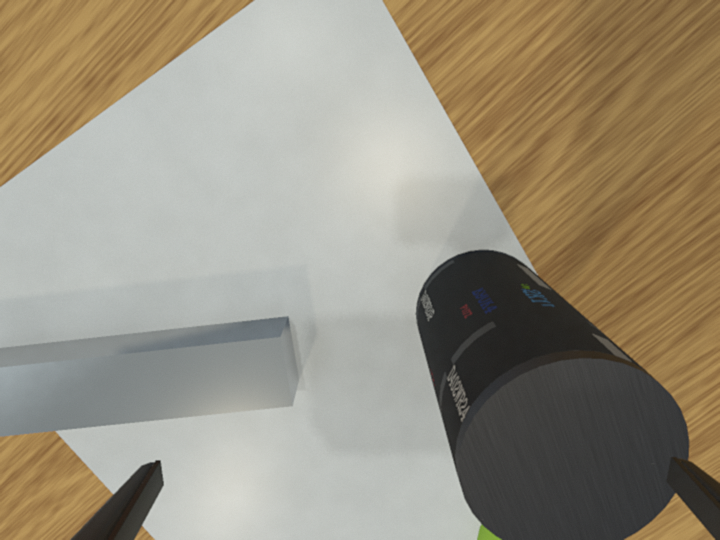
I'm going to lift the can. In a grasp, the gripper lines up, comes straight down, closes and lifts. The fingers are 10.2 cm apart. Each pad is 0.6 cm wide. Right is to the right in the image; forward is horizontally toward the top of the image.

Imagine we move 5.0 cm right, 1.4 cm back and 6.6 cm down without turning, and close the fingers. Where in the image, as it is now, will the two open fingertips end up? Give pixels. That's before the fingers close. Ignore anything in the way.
(390, 378) and (698, 375)

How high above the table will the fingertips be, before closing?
9.4 cm

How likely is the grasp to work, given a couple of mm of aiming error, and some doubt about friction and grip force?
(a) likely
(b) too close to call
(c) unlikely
b

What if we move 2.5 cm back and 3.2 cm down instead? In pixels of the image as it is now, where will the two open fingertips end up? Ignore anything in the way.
(215, 471) and (585, 468)

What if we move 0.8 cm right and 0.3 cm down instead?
(206, 462) and (697, 459)

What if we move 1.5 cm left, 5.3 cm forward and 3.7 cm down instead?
(135, 185) and (557, 181)
